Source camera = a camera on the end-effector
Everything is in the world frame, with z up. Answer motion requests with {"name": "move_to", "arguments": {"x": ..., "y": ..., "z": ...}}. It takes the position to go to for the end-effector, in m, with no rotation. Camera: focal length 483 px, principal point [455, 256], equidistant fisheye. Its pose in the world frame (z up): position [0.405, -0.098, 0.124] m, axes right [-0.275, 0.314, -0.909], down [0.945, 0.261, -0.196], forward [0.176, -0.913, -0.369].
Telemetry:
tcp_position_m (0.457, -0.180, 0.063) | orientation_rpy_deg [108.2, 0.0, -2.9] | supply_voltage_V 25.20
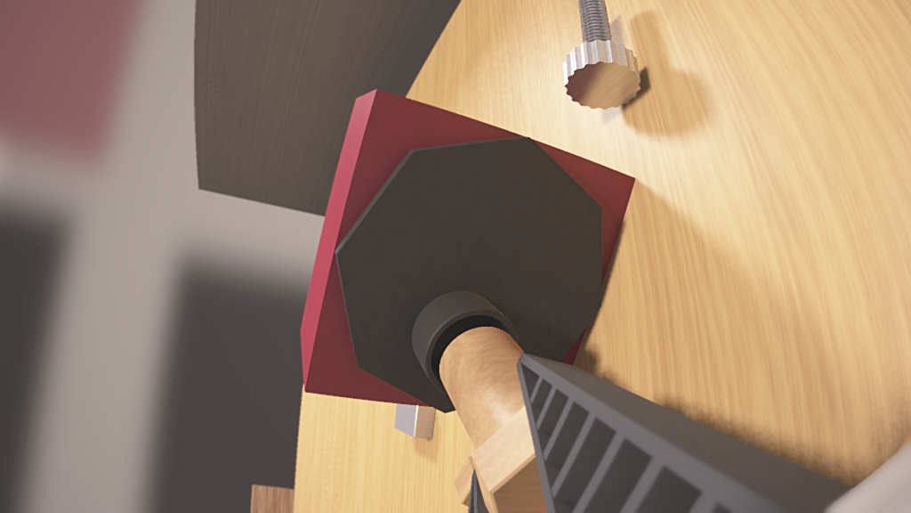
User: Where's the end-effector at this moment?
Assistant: (0.457, -0.180, 0.063)
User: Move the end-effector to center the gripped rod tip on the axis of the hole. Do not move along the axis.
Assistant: {"name": "move_to", "arguments": {"x": 0.457, "y": -0.180, "z": 0.063}}
